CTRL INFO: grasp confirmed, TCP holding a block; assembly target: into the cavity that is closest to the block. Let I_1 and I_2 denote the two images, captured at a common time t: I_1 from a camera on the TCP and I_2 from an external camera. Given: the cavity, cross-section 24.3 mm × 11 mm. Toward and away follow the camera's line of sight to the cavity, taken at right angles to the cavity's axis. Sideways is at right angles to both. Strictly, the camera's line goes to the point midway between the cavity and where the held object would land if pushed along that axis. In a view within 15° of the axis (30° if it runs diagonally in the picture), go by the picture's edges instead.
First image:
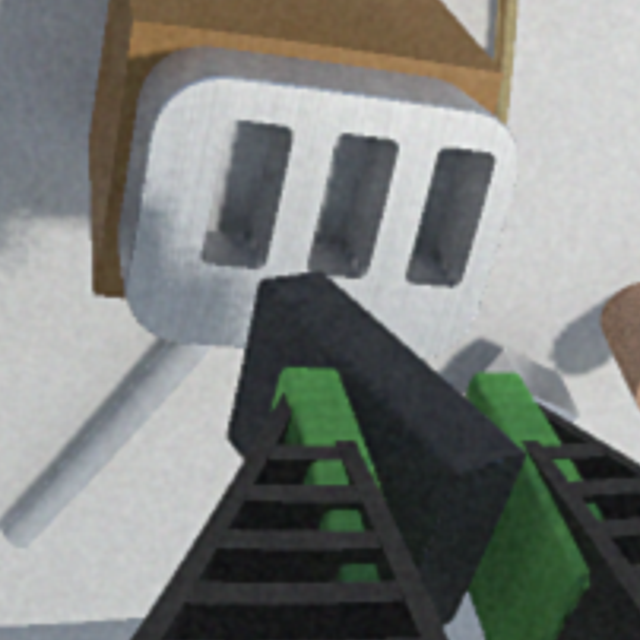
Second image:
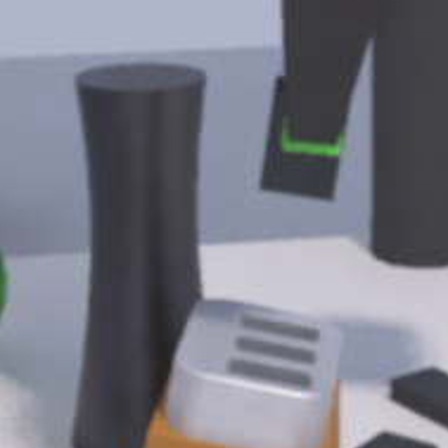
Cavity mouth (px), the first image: x=247, y=196
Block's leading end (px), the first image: x=274, y=358
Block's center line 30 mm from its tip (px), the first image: x=424, y=521
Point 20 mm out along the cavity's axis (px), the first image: x=273, y=252
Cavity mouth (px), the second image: x=280, y=328
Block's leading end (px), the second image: x=297, y=187
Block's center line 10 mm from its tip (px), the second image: x=301, y=159
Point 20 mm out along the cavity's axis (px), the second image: x=291, y=266
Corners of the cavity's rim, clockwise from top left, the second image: x=242, y=314, x=320, y=330, x=318, y=343, x=238, y=327
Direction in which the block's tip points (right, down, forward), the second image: [-0.12, 0.84, 0.53]
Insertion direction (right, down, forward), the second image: [-0.17, 0.96, 0.22]
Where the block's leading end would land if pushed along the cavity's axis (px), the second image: x=271, y=321
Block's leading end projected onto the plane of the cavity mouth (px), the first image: x=217, y=211

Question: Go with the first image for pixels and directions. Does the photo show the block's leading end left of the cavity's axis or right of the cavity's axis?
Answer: Left

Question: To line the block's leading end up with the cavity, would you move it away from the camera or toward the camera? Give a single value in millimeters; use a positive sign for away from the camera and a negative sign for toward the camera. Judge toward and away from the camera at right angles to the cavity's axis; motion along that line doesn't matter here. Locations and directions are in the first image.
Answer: 0

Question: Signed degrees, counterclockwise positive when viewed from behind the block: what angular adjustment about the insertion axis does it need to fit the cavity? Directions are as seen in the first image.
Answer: -3

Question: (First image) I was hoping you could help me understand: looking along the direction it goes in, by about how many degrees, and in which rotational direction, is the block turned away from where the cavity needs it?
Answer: 3° counterclockwise

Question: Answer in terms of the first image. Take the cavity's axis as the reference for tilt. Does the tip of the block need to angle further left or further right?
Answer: Further right

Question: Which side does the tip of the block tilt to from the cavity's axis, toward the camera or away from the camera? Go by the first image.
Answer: Toward

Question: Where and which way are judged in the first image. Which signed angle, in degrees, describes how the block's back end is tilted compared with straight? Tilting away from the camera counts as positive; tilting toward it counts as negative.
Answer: +12°

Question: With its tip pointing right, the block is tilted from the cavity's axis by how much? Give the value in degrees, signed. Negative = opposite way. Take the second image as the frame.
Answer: 1
